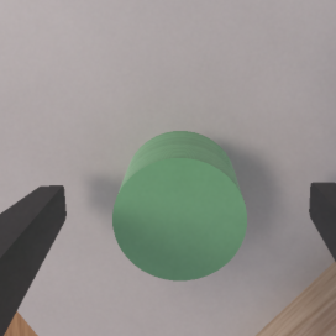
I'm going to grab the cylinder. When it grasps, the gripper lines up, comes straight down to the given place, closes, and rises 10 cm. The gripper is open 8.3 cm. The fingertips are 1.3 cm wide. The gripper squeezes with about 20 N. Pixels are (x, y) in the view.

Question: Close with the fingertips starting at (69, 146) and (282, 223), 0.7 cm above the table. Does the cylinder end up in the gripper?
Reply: Yes
